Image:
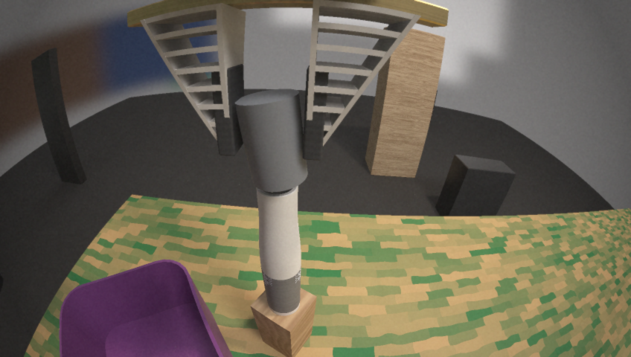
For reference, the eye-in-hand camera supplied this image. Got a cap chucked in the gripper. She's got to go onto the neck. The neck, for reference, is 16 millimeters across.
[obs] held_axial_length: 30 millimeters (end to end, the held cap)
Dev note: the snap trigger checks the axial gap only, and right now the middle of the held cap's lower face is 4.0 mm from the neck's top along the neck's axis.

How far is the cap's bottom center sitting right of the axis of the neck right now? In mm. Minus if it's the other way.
+1

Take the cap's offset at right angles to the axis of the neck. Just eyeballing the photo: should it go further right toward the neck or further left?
It should go further left.

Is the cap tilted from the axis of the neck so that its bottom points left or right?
Right

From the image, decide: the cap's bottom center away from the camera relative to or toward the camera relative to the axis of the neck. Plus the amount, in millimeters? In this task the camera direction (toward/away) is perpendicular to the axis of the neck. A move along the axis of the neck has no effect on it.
Toward, 1 mm
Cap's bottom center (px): [280, 176]
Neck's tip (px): [277, 184]
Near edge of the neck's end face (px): [277, 196]
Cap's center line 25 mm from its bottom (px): [268, 110]
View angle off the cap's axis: 59°
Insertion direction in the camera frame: [-0.06, 0.85, 0.52]
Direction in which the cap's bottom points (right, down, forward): [0.08, 0.84, 0.54]
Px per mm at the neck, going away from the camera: 1.4
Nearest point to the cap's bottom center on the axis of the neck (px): [276, 175]
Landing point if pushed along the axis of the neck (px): [280, 185]
